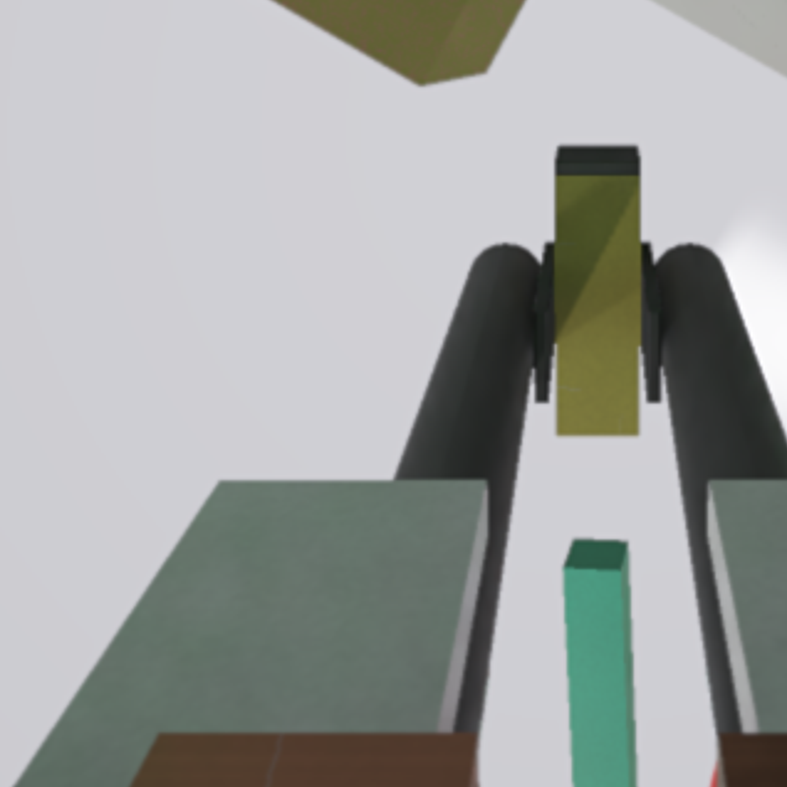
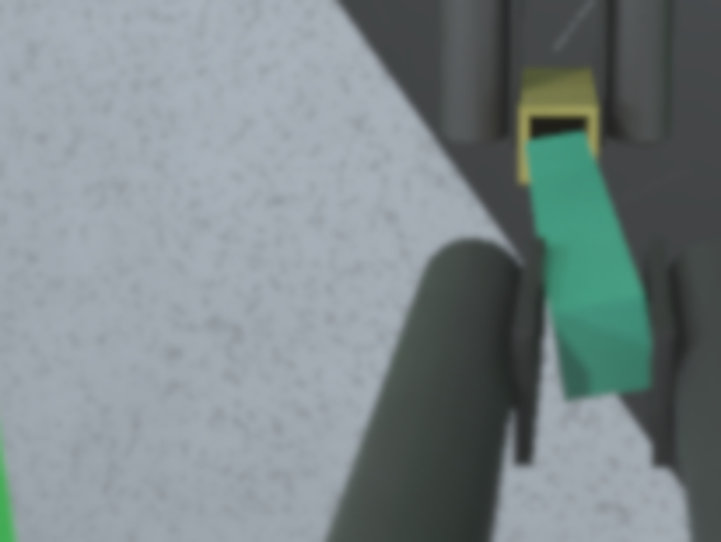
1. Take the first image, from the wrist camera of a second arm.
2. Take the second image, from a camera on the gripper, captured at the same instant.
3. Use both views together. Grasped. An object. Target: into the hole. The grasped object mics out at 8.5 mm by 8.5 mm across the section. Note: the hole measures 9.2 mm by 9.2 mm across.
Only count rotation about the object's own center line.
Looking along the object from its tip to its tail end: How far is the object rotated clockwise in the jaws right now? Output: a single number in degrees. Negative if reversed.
9
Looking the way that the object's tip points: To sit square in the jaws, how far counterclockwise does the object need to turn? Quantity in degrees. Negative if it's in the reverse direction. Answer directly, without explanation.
-9
